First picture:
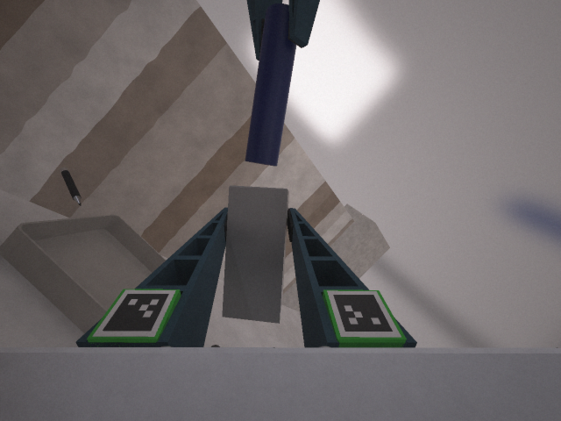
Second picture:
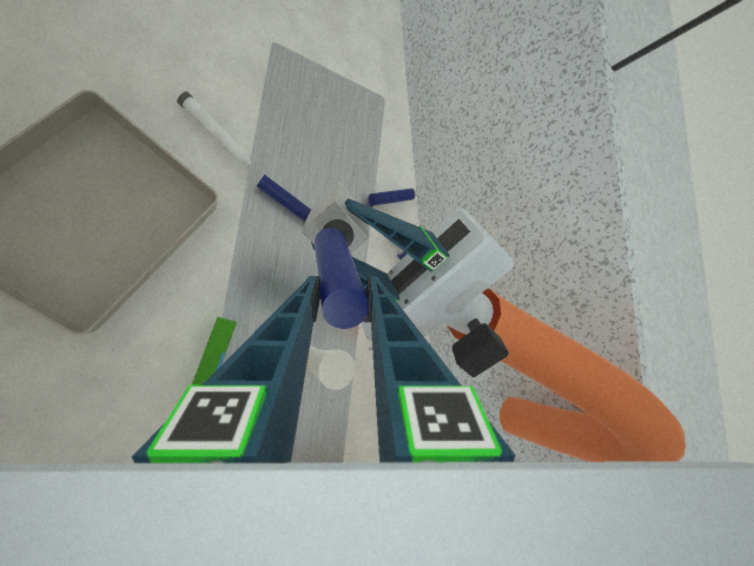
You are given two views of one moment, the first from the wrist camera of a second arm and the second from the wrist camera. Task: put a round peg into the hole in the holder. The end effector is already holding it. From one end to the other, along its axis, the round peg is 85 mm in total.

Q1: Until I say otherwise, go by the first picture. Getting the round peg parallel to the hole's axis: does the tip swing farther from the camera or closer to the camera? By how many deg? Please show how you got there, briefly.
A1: Tip at (261, 163)
50 mm back along its center line: (273, 80)
If it were straight, that would be at (265, 83)
The difference has a component of 4.6 px closer to the camera
At about 0.8 px/mm, that's 4.6 / 0.8 = 5.7 mm
Its tail end leans asin(5.7 / 50) = 7° that way, so its tip points farther from the camera
Answer: Closer, 7 deg
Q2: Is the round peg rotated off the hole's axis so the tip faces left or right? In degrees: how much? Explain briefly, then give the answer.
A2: Tip at (261, 163)
50 mm back along its center line: (273, 80)
If it were straight, that would be at (265, 83)
The difference has a component of 7.7 px right
At about 1.63 px/mm, that's 7.7 / 1.63 = 4.7 mm
Its tail end leans asin(4.7 / 50) = 5° that way, so its tip points left
Answer: Left, 5 deg
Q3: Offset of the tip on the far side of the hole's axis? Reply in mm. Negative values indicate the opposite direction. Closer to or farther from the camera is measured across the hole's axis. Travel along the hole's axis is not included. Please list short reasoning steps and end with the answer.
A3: The first picture: tip at (261, 163), hole at (264, 188)
The second picture: tip at (330, 242), hole at (337, 235)
Let g be the gap along the axis, d the offset away from the first picture's camera, and s the offset to the right in the first picture
s ≈ -2.9 mm
In the first picture it looks 15.4 mm out along the axis: 1.0 g - 0.04 d = 15.4
In the second picture it looks -4.4 mm across the axis (right is positive): -0.85 d + 0.52 s = -4.4
Solving: g = 15.5 mm, d = 3.4 mm
Answer: 3.4
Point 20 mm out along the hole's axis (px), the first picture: (266, 156)
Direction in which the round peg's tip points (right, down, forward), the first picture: [-0.16, 0.98, 0.15]
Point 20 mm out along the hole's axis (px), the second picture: (336, 244)
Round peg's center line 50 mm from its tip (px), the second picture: (337, 274)
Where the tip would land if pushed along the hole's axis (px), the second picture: (331, 235)
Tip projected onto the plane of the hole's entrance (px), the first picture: (259, 188)
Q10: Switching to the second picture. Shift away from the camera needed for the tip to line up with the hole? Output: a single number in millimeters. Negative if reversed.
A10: -0.9
